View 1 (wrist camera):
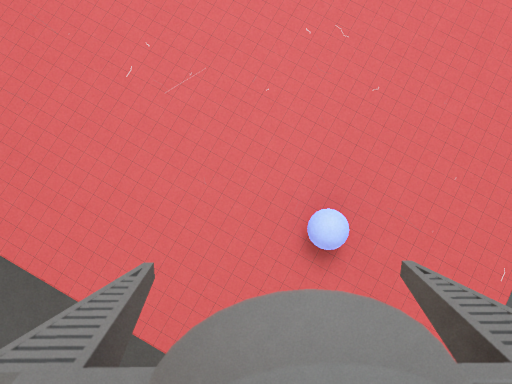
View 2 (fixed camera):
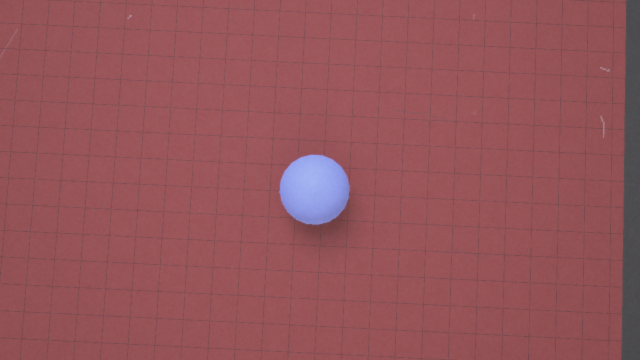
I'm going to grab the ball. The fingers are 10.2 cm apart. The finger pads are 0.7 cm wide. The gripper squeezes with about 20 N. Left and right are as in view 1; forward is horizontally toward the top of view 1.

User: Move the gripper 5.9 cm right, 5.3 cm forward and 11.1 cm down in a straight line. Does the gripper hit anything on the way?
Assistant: No.
